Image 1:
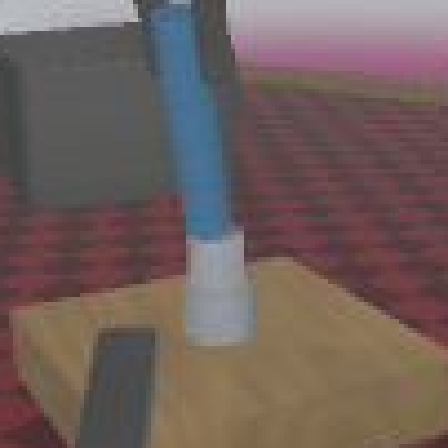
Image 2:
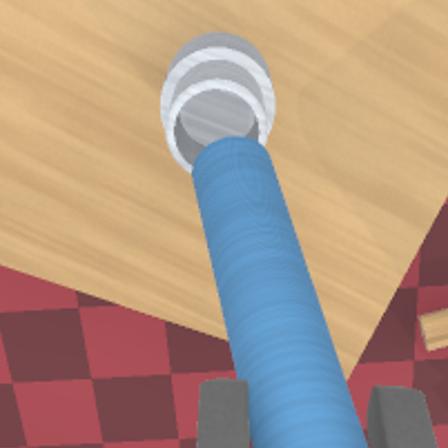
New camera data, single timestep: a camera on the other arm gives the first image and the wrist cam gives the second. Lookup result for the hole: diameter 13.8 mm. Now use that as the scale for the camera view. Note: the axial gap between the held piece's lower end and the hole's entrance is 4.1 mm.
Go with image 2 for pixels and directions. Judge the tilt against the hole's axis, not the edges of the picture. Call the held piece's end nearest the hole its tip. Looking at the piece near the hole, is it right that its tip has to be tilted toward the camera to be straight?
No
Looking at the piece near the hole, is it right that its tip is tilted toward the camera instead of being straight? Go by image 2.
Yes
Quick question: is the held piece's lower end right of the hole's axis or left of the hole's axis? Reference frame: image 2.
Right
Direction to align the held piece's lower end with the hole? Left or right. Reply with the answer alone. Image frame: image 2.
Left
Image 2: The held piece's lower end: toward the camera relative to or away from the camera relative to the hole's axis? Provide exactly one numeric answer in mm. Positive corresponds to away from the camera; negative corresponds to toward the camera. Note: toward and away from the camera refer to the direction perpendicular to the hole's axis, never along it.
5
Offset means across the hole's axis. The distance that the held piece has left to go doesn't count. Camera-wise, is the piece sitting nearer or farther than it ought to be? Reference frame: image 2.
farther
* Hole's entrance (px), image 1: x=215, y=233
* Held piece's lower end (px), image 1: x=208, y=225
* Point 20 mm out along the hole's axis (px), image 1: x=212, y=167
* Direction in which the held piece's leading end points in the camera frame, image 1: [0.10, 0.74, 0.67]
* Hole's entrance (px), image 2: x=216, y=132
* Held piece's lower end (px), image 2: x=231, y=171
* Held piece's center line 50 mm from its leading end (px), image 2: x=299, y=412
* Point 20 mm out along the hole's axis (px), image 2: x=214, y=171
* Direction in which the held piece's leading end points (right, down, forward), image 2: [-0.15, -0.74, 0.65]
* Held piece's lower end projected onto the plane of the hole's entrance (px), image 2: x=231, y=163
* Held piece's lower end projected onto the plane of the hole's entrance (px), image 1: x=209, y=238
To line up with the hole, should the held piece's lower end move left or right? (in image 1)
Right
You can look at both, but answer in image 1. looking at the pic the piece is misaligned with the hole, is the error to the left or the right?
to the left
